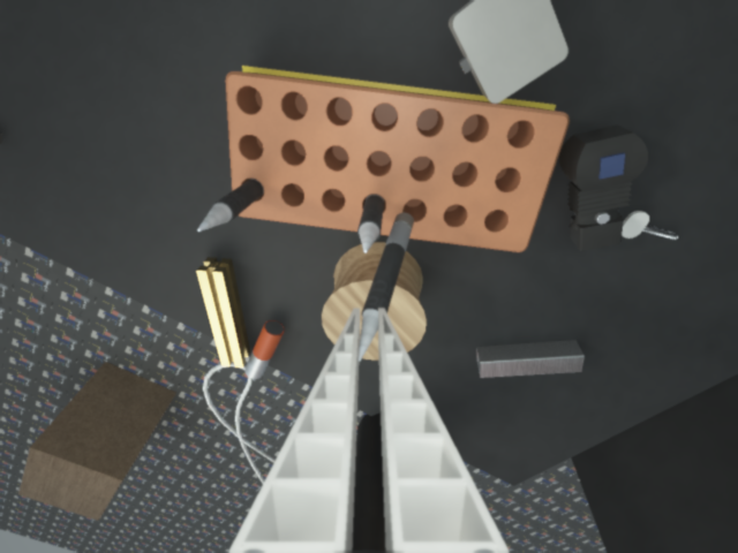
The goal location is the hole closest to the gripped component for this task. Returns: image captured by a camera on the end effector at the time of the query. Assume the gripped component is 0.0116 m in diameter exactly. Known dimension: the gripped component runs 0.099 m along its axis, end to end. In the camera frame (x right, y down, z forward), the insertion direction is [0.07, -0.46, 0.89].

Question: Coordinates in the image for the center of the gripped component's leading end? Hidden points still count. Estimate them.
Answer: (404, 219)
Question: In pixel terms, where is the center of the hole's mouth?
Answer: (414, 210)
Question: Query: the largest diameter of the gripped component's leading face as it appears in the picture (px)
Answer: 16
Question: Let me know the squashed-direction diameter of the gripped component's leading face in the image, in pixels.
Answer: 13
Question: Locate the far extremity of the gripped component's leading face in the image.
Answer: (406, 226)
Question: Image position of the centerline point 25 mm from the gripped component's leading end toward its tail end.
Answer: (396, 246)
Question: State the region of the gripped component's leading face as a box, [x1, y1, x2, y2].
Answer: [396, 213, 412, 226]
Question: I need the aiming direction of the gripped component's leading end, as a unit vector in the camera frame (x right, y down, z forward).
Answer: [0.26, -0.70, 0.67]
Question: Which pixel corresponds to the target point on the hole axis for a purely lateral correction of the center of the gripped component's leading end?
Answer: (415, 212)
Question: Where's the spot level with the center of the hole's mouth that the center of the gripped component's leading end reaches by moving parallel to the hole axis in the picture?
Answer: (404, 218)
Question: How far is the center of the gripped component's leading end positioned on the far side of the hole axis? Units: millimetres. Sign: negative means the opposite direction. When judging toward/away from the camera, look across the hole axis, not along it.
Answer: +4
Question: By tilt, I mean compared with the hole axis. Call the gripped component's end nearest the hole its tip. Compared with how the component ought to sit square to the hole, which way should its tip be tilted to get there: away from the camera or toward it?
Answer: Away from the camera
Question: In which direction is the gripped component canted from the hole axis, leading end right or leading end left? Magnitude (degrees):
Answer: 14 deg right
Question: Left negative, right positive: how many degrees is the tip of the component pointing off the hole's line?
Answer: 14°
